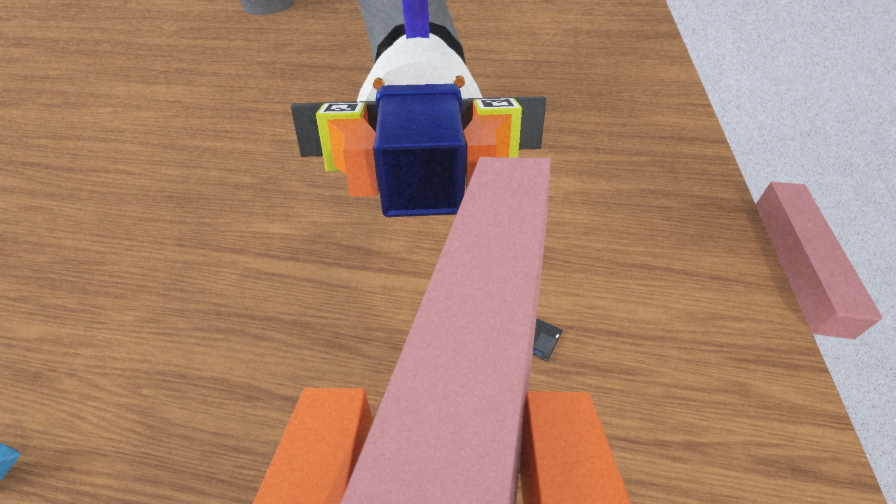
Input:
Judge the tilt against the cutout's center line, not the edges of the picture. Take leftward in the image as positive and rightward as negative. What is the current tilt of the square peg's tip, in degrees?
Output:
-16°
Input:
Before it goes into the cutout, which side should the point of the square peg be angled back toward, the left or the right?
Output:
It should be angled back toward the left.
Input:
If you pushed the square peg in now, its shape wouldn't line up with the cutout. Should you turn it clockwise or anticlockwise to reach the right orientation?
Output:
Turn it clockwise.
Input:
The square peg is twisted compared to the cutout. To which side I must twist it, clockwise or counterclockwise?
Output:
Clockwise
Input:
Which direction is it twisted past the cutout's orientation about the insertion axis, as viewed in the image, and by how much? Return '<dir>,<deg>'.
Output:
counterclockwise,6
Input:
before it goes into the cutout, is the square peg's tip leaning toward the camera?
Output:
no
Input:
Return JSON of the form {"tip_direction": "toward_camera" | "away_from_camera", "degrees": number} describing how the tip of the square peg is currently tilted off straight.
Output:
{"tip_direction": "away_from_camera", "degrees": 8}
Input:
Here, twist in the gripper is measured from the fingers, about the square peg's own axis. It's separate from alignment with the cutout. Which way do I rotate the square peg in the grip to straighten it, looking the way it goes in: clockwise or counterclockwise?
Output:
clockwise
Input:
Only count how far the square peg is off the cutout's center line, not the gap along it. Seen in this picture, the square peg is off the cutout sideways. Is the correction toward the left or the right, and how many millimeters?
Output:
Toward the left, 28.1 mm
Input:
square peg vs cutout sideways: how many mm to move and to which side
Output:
28.1 mm, left
